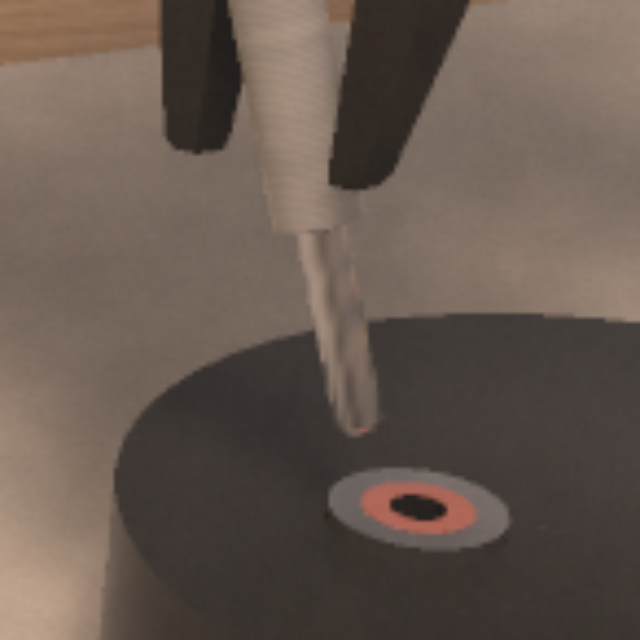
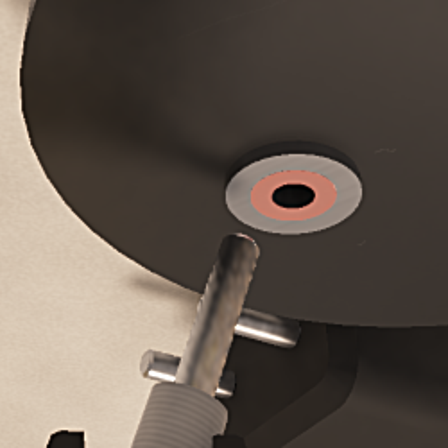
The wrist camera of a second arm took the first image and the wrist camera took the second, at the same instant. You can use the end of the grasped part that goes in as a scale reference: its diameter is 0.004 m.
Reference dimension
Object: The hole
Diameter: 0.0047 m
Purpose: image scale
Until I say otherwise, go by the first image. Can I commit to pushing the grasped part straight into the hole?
Not yet. Swing the grasped part's tail end 17 degrees to the right and 5 degrees nearer to the camera, pivoting on its tip. Move the grasped part 5.4 mm to the right and 1.7 mm nearer to the camera. Then push it straight in.
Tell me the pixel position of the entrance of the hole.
(418, 507)
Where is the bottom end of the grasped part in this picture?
(359, 428)
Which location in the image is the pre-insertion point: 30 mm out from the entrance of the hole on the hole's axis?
(464, 164)
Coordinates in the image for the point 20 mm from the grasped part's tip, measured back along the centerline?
(314, 195)
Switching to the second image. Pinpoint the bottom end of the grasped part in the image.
(242, 241)
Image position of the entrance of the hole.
(293, 195)
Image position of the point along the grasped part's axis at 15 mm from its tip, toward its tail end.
(199, 373)
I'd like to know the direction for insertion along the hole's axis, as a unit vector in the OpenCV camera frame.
[0.03, -0.70, 0.71]
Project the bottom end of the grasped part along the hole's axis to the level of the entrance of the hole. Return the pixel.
(240, 196)
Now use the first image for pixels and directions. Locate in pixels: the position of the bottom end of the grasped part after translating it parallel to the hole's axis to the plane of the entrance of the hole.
(352, 490)
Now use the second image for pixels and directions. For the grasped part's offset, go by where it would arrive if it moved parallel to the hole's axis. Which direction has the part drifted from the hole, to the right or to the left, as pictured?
It has drifted to the left.
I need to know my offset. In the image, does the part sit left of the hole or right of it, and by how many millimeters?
Left of it, 5.7 mm
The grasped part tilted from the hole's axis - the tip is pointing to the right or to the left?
Right
